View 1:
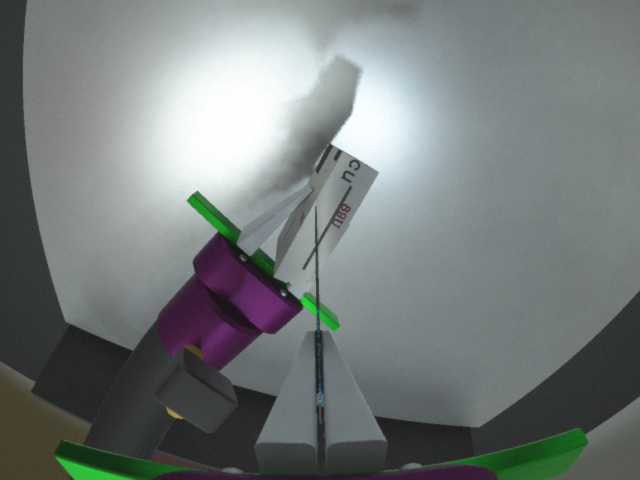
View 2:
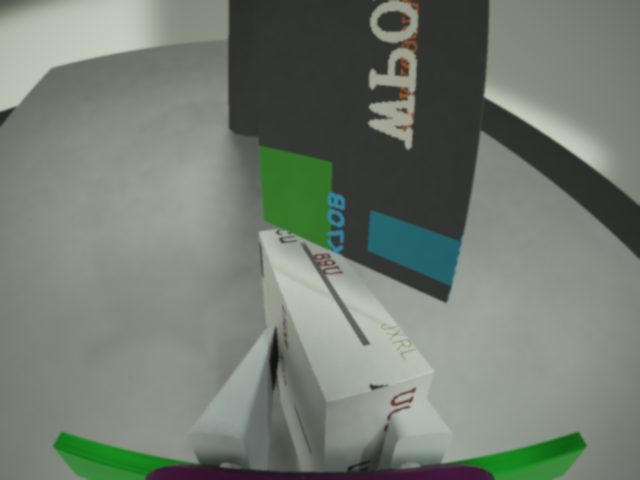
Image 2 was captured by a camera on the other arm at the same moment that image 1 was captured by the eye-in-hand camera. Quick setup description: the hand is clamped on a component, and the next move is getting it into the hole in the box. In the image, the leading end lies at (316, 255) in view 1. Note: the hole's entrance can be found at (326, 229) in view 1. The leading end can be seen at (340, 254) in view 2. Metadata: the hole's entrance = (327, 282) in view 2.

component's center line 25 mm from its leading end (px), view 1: (317, 278)
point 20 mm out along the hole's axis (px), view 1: (330, 241)
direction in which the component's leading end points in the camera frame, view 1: [-0.02, -0.38, 0.93]
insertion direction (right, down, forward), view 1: [-0.08, -0.34, 0.94]
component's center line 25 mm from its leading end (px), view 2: (343, 146)
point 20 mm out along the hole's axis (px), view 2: (328, 213)
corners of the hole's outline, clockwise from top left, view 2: (299, 243), (305, 242), (370, 342), (362, 344)
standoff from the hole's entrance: 14 mm
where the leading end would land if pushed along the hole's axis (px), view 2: (338, 306)
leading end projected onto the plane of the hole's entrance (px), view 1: (315, 246)

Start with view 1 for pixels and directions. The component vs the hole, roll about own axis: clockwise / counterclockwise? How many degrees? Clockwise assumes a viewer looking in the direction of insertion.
30° counterclockwise

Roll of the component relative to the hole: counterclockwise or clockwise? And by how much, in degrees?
30° counterclockwise

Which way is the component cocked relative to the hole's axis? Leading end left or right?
right

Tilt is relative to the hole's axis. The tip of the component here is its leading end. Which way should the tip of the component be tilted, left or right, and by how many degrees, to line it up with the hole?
Left, 4 degrees

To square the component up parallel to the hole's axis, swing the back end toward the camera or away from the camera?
toward

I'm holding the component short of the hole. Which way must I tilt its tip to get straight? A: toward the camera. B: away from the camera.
B

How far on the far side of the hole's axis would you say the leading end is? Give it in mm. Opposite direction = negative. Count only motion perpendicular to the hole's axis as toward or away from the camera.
8

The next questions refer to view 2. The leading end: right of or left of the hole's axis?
right

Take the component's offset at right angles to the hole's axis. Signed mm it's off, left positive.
-3 mm
